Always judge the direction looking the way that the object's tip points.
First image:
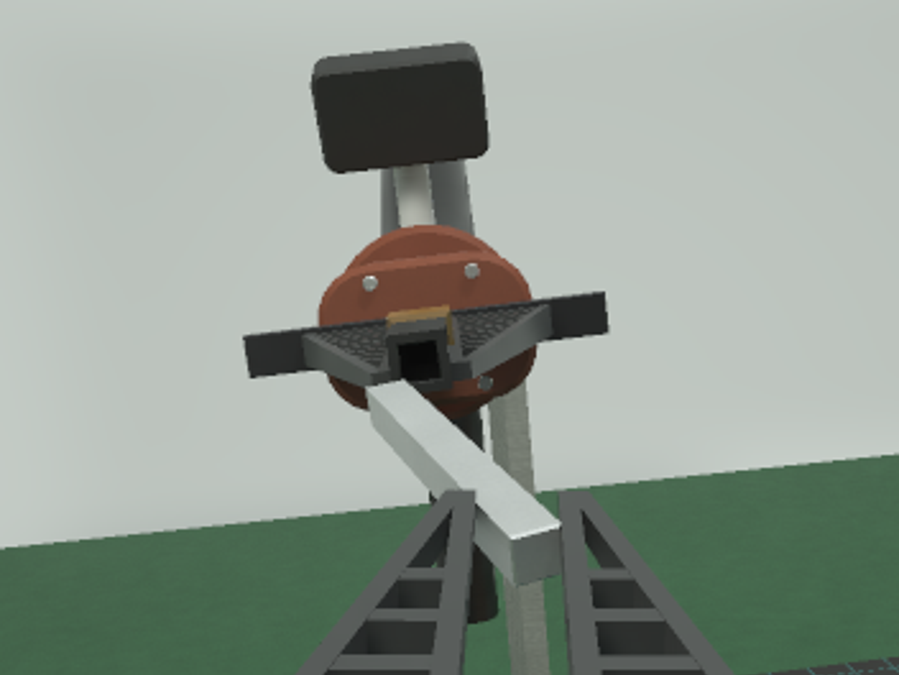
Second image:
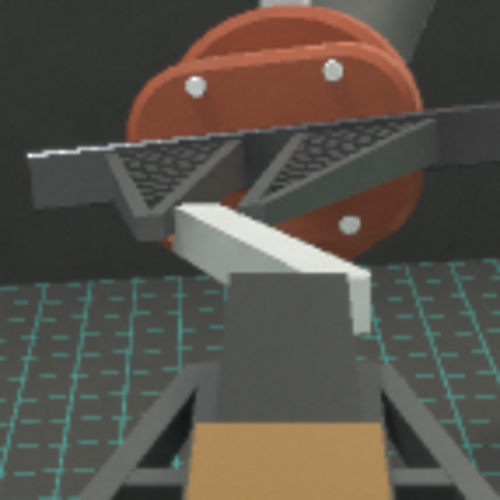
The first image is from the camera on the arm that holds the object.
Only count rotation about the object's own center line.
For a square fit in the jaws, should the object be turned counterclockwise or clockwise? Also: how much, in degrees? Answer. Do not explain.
clockwise, 7 degrees
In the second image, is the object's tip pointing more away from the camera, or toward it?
toward
